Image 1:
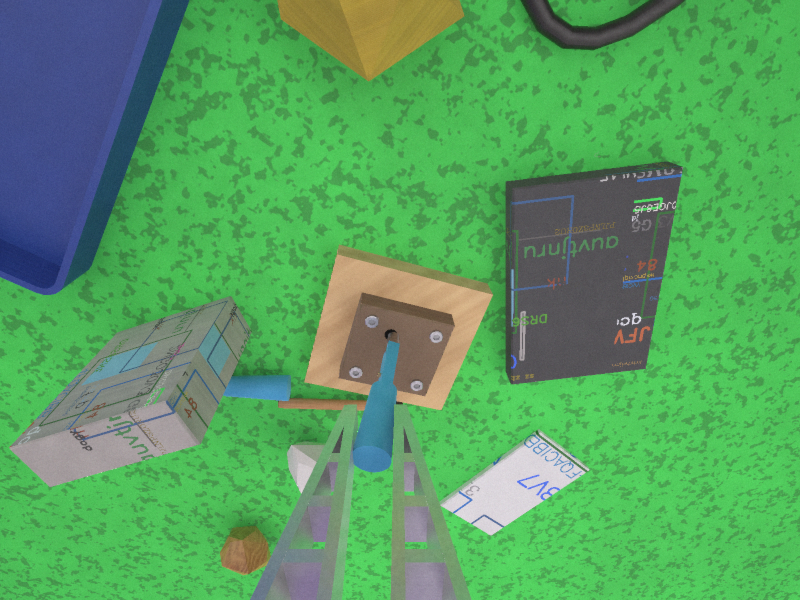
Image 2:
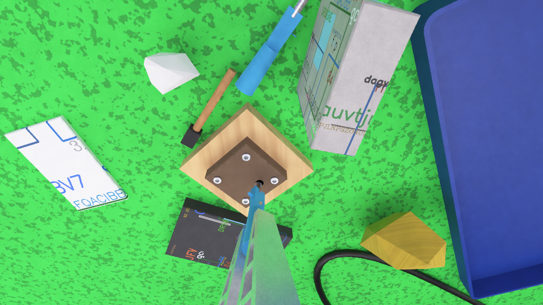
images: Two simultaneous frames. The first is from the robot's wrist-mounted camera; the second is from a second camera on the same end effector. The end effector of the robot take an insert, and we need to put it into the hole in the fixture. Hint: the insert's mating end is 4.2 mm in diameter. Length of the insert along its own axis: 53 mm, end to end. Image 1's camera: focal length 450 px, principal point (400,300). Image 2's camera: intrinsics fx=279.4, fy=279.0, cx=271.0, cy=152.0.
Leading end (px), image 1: (393,336)
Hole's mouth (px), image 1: (390,334)
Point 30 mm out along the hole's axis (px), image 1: (393,387)
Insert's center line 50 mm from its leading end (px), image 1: (372,449)
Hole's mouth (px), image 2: (259,183)
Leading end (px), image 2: (258,184)
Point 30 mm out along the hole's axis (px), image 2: (258,221)
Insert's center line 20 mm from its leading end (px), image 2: (257,204)
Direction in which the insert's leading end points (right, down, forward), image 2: [-0.01, -0.41, 0.91]
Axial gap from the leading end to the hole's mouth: 1 mm
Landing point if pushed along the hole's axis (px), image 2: (258,183)
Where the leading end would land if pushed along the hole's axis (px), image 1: (393,335)
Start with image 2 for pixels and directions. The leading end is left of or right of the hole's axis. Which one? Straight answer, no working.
Left
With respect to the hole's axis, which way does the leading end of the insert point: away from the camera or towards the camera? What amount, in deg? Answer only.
Away, 10°
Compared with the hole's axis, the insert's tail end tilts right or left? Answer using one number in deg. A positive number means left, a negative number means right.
0
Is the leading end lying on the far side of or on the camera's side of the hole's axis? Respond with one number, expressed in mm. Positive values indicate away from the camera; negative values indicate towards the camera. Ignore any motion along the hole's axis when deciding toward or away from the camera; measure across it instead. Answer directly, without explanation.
+1
